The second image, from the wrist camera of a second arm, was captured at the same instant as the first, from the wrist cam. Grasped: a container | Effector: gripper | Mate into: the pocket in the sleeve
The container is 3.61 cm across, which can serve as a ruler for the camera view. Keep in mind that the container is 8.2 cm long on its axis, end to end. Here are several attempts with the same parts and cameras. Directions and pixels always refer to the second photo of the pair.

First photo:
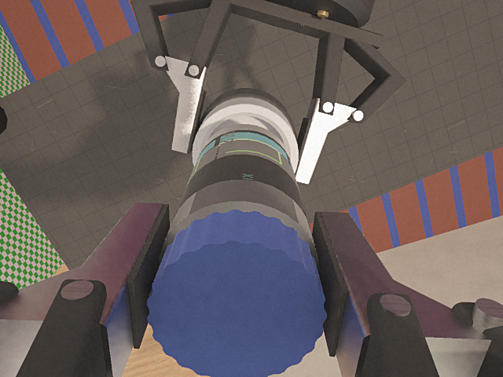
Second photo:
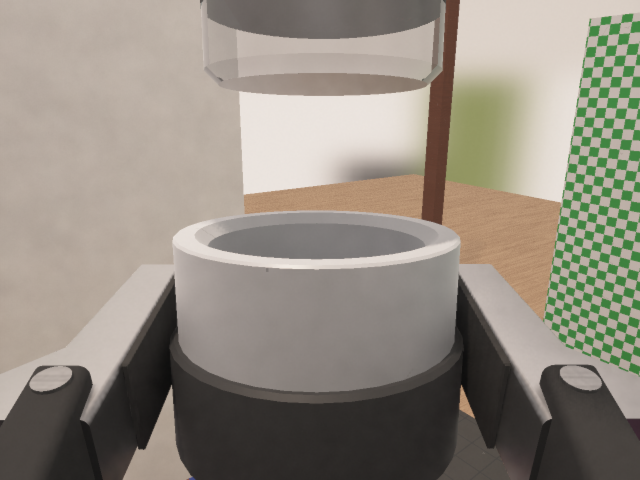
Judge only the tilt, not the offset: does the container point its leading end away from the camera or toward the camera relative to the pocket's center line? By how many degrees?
0°
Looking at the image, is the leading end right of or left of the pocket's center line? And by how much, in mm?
1.0 mm right
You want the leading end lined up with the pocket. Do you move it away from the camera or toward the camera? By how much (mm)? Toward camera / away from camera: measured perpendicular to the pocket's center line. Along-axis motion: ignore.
3.6 mm away
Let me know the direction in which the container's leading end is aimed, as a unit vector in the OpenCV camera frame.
[0.00, 0.98, 0.21]

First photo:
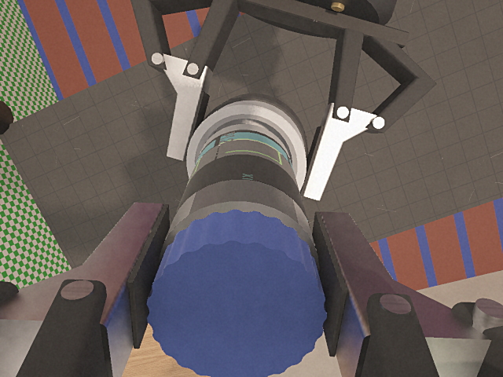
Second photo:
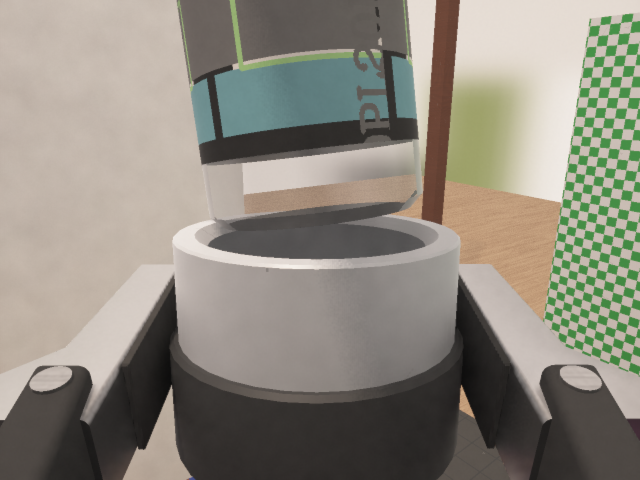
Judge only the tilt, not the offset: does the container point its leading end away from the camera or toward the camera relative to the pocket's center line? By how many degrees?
3° toward
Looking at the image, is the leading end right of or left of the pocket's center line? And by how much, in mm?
0.1 mm right
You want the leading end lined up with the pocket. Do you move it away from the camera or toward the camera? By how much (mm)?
0.0 mm
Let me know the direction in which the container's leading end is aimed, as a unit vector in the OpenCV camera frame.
[0.12, 0.98, 0.15]

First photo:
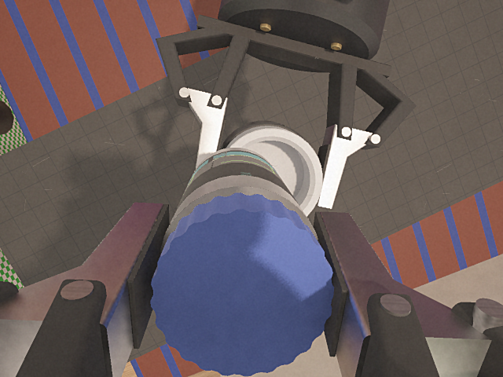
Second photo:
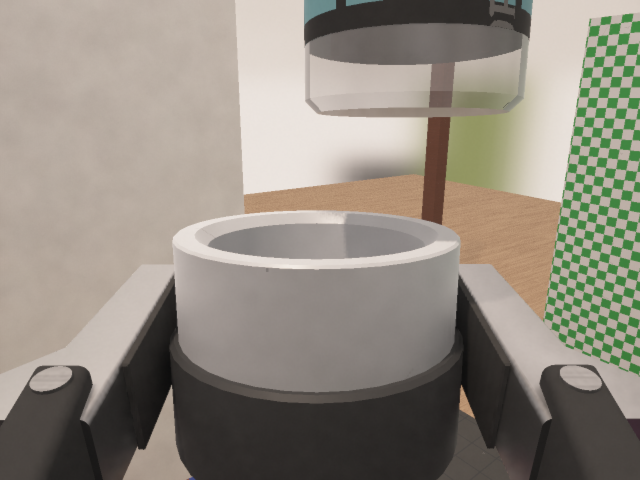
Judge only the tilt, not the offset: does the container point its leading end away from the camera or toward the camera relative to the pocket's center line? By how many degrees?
0°
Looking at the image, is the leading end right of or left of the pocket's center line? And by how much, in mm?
15.6 mm right
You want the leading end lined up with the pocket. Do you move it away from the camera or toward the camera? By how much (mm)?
4.8 mm toward
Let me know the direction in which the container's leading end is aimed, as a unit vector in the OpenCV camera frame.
[0.00, 0.98, 0.21]
